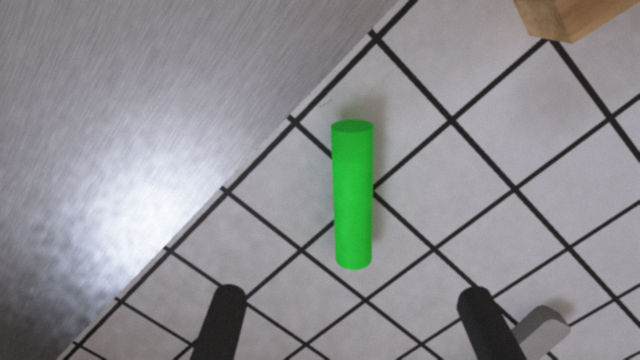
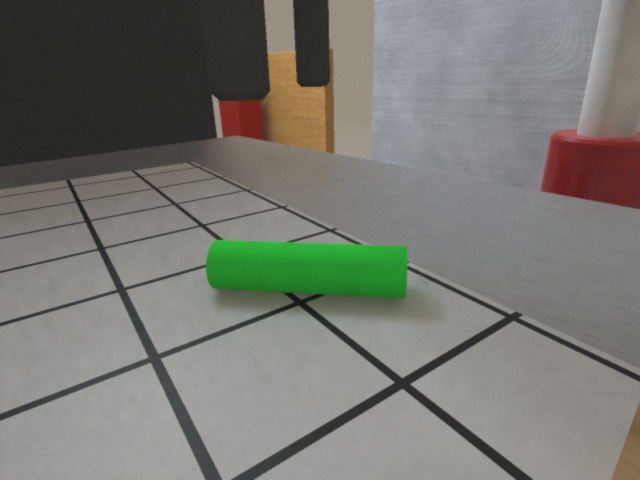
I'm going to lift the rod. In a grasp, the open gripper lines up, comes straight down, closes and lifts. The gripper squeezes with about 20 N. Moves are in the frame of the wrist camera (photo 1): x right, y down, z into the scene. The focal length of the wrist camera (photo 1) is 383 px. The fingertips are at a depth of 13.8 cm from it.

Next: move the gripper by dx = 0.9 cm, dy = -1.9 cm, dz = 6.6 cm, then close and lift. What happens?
It's held firmly, and lifts cleanly.

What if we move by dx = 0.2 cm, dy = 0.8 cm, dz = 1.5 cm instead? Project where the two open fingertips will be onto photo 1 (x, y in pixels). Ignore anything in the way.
(259, 305) and (447, 307)
